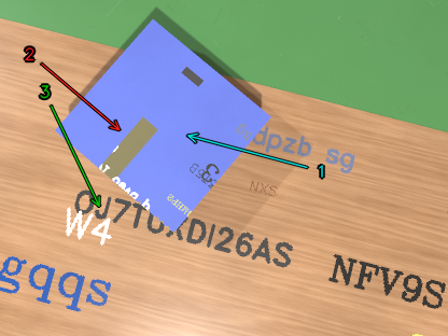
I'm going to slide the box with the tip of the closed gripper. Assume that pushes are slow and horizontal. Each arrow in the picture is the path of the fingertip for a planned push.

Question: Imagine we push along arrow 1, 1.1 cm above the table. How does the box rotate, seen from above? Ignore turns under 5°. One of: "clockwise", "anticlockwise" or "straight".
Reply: straight
